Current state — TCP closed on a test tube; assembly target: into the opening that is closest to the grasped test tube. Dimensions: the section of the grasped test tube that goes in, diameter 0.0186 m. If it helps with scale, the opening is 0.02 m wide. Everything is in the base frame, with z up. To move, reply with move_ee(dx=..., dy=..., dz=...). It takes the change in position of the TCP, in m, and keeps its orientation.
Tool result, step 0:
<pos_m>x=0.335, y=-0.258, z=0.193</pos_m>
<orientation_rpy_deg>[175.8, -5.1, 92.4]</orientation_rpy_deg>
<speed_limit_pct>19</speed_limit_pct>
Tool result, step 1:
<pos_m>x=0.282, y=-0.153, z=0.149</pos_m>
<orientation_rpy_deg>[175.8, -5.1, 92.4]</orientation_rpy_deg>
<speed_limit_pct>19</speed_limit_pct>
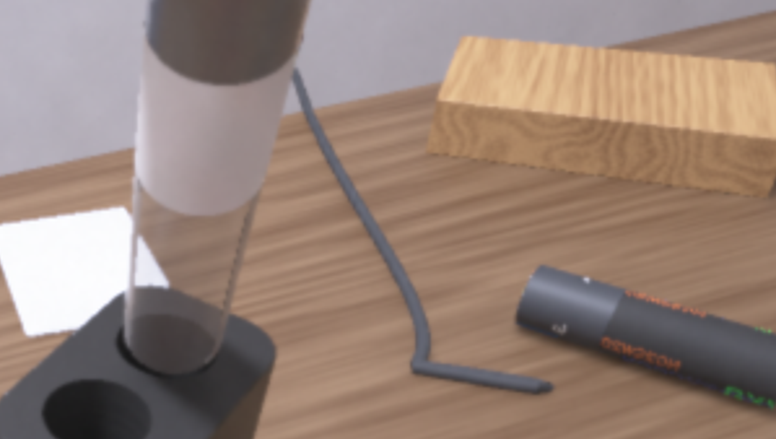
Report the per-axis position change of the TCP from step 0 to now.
x=-0.053, y=0.105, z=-0.044
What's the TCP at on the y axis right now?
-0.153 m
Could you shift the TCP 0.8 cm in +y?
move_ee(dx=0.000, dy=0.008, dz=0.000)
